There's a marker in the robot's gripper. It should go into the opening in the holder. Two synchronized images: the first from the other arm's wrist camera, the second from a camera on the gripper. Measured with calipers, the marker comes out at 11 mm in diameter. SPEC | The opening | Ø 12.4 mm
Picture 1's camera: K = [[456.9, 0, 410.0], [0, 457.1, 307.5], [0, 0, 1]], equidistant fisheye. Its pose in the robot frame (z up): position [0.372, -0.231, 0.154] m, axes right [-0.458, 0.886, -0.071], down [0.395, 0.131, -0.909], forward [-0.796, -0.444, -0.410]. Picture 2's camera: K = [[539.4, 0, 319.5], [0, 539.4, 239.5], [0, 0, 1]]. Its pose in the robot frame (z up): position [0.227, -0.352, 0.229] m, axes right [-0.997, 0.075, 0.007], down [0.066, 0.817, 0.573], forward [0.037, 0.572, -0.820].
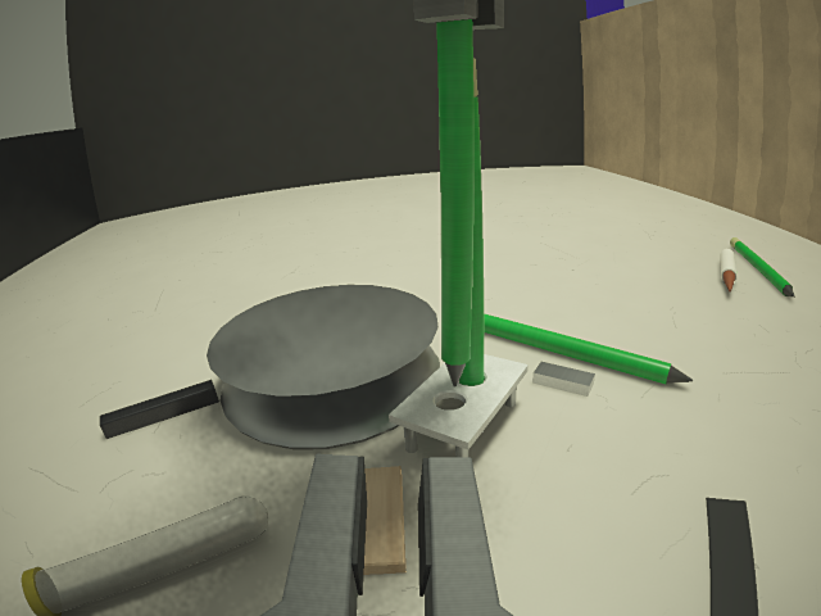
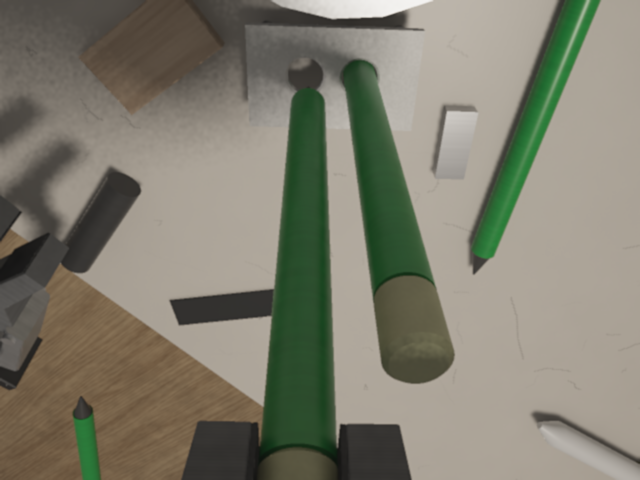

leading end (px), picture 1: (454, 386)
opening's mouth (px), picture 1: (450, 399)
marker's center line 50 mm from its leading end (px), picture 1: (456, 267)
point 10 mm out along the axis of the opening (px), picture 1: (449, 379)
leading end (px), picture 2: (308, 88)
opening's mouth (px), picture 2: (305, 76)
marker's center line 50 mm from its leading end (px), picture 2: (306, 162)
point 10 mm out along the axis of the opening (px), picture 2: (305, 86)
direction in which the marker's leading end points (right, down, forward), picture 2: [-0.01, -0.61, 0.79]
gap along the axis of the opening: 0.65 cm
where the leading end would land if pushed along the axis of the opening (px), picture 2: (308, 81)
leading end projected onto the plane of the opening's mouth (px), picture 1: (455, 399)

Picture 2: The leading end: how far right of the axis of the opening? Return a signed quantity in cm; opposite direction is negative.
+0.12

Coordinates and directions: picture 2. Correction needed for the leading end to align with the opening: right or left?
left

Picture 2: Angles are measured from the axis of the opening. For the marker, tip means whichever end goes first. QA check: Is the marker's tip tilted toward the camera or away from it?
The tip is tilted 3° toward the camera.

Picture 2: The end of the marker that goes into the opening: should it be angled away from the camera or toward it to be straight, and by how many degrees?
Away from the camera, 3°

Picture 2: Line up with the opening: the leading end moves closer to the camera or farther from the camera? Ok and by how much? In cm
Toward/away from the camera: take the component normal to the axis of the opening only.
closer, 0.17 cm

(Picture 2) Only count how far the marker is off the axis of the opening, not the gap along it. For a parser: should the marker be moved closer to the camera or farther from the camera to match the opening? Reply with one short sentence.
It should be moved closer to the camera.

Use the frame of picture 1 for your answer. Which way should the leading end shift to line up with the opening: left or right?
left
